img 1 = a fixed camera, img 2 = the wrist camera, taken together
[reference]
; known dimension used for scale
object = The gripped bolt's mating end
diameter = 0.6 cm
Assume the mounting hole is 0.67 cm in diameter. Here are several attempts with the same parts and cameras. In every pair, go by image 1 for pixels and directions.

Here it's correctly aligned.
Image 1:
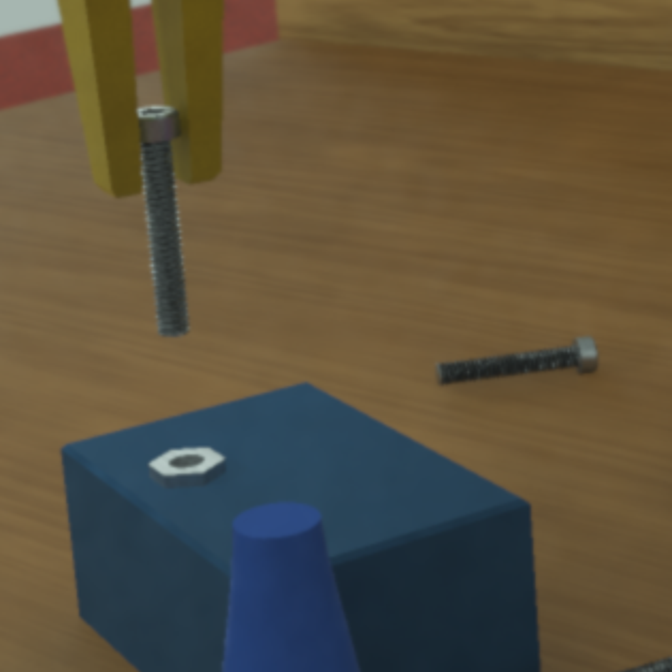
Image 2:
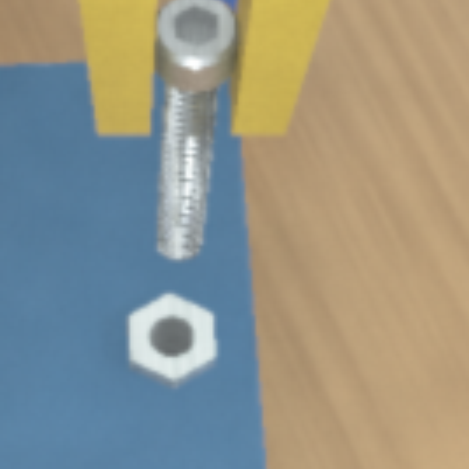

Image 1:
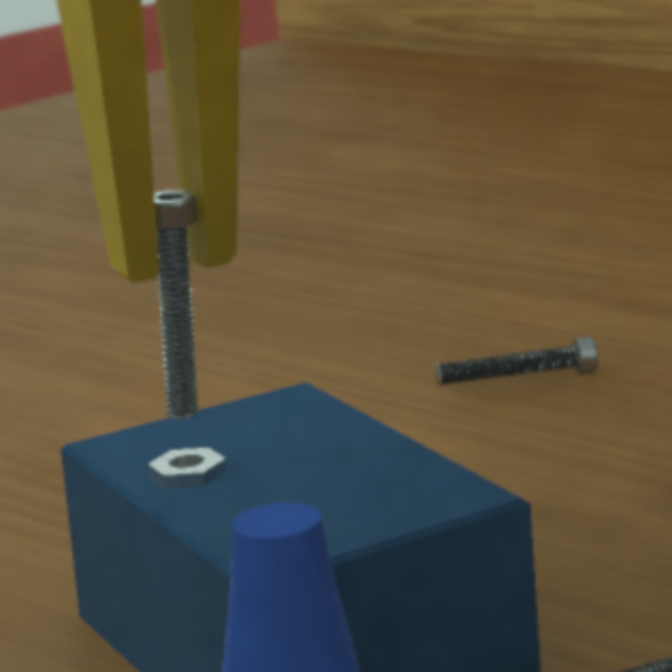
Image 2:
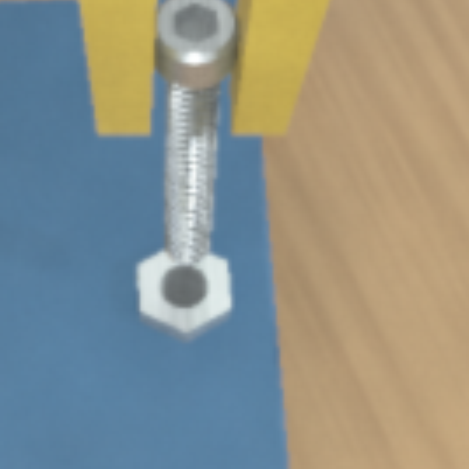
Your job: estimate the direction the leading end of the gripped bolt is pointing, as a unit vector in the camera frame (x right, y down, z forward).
[0.03, 0.97, 0.22]
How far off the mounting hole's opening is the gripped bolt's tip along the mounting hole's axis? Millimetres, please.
9 mm

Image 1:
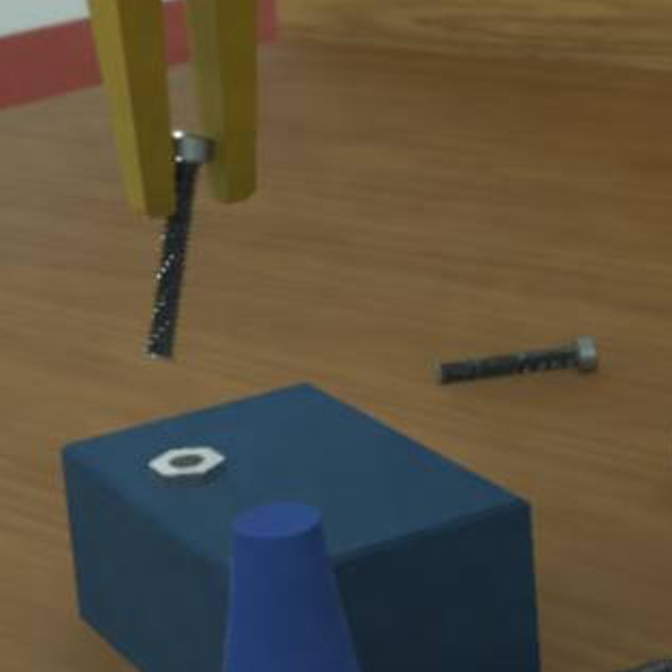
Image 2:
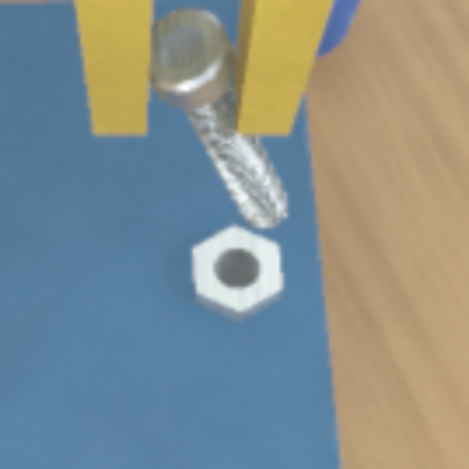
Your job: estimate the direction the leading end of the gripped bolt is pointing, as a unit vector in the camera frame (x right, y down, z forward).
[-0.13, 0.99, -0.08]
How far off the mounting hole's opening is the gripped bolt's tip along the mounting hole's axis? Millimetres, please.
19 mm
